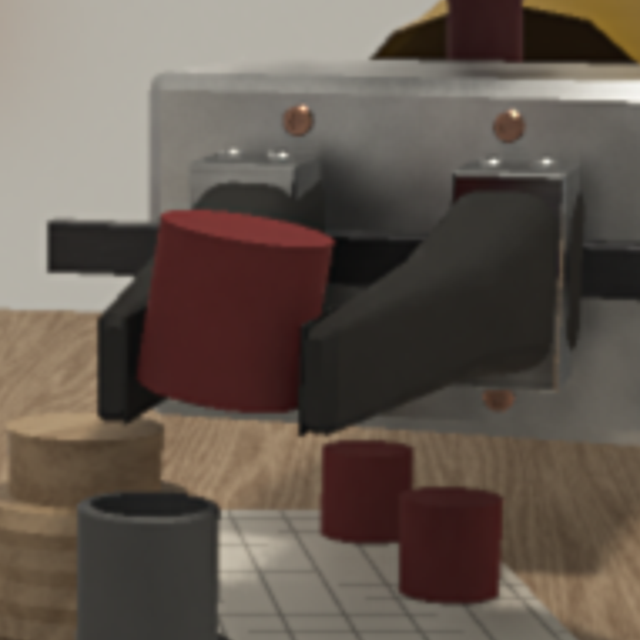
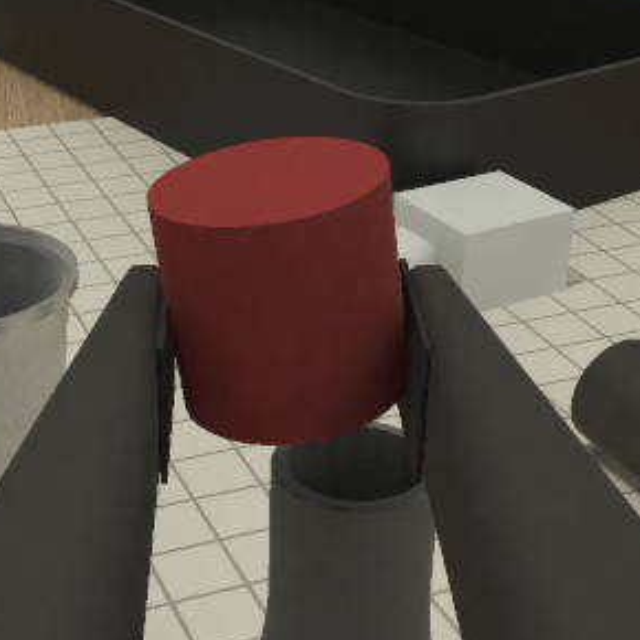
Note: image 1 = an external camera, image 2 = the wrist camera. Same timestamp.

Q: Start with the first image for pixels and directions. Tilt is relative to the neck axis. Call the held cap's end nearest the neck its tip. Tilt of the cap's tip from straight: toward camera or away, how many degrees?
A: Away, 4°
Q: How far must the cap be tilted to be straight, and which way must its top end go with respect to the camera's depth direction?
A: 4 degrees, top end away from the camera
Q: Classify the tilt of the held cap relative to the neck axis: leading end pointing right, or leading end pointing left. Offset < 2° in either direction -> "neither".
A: left
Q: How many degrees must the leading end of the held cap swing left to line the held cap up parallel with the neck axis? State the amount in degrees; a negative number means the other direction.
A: -8
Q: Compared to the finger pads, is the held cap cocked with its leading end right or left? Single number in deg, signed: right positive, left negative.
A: -8
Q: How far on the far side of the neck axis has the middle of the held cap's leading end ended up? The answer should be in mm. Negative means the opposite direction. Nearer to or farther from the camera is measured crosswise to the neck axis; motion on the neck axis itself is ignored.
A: 5.7
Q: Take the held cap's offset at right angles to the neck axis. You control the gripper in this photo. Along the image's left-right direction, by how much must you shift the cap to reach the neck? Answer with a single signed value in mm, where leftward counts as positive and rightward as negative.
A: +8.3 mm
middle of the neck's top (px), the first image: (149, 504)
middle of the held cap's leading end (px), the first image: (220, 391)
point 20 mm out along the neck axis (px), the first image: (151, 338)
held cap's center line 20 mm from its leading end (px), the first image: (246, 228)
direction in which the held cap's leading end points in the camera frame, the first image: [-0.14, 0.96, 0.25]
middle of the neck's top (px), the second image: (355, 461)
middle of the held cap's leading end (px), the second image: (296, 387)
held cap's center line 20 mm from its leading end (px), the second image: (266, 179)
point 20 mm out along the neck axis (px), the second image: (364, 279)
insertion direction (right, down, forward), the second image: [0.00, 0.88, 0.48]
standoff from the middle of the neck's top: 12.9 mm
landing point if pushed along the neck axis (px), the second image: (293, 505)
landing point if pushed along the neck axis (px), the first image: (218, 496)
